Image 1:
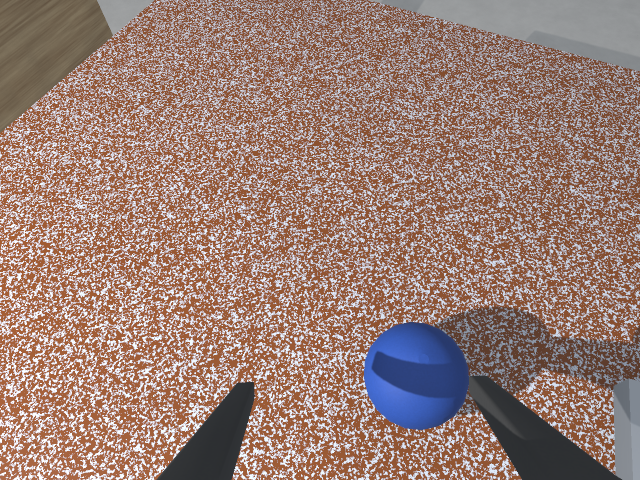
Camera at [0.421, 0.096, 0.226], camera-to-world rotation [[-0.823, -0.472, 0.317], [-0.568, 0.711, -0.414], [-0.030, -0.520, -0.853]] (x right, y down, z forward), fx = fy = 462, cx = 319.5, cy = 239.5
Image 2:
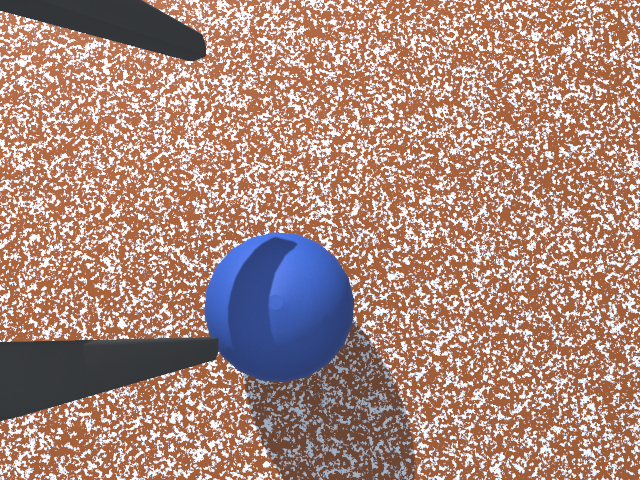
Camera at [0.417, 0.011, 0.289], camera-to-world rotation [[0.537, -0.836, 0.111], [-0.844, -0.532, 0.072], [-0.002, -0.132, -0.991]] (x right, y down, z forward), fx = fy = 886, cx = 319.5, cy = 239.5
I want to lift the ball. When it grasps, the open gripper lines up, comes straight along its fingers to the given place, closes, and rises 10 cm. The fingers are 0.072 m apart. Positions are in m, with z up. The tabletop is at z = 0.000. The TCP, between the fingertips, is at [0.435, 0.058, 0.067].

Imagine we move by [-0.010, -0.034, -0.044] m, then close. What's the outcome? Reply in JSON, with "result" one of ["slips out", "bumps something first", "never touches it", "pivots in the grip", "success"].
{"result": "success"}
